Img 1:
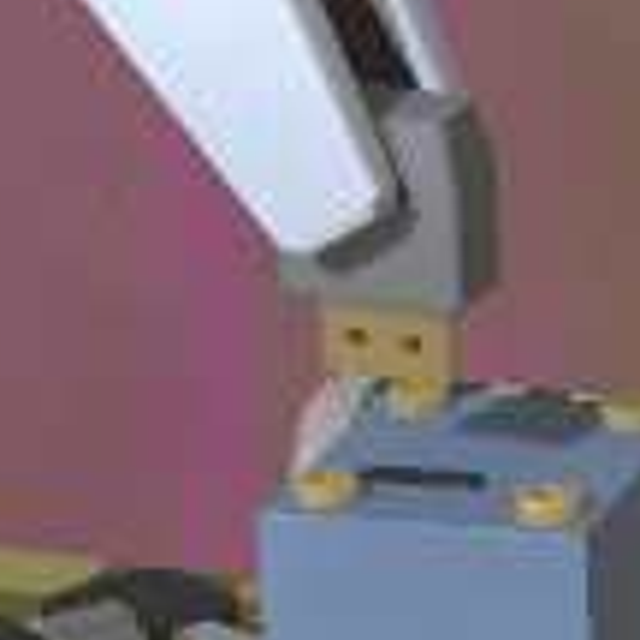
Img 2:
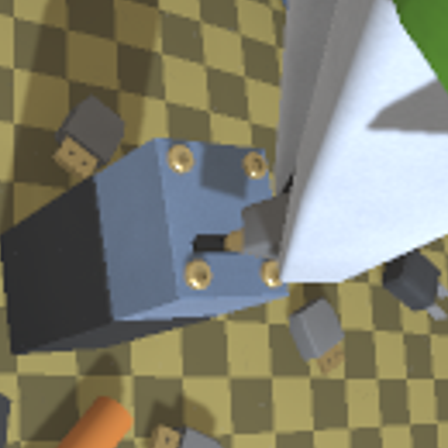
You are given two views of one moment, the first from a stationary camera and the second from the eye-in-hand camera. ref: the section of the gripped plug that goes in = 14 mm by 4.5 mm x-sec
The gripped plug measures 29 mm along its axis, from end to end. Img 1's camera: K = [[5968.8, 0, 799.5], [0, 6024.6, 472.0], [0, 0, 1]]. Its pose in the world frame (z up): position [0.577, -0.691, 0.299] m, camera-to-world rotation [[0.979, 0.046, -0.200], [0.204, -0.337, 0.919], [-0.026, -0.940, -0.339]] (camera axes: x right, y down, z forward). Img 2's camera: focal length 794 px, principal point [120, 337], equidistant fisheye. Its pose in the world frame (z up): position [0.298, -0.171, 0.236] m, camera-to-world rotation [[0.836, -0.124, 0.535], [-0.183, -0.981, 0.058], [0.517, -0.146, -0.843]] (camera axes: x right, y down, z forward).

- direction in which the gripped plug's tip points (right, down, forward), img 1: [0.03, 0.92, 0.39]
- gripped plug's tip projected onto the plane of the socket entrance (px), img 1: [402, 486]
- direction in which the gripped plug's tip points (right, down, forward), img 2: [-0.54, 0.09, 0.84]
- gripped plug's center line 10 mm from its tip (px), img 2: [279, 236]

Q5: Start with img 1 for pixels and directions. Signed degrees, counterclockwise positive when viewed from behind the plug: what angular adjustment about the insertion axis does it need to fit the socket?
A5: +9

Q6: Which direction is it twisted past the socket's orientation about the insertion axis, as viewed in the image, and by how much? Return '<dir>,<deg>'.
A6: clockwise,9
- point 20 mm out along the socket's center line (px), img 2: [272, 222]
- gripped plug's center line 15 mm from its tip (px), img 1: [389, 231]
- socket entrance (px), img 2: [216, 243]
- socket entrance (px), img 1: [421, 476]
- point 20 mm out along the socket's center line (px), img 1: [412, 287]
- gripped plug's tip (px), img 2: [248, 244]
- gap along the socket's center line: 12 mm

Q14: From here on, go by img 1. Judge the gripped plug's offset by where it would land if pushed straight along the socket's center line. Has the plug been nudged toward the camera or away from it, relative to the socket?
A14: Toward it
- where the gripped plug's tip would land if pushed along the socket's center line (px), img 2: [215, 257]

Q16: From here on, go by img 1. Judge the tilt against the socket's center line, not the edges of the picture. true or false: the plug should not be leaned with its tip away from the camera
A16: true

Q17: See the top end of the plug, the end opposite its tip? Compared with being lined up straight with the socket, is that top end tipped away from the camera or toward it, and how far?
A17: Toward the camera, 3 degrees.
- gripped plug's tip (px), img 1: [396, 372]

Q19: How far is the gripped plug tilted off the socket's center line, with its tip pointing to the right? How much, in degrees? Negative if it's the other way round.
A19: 0
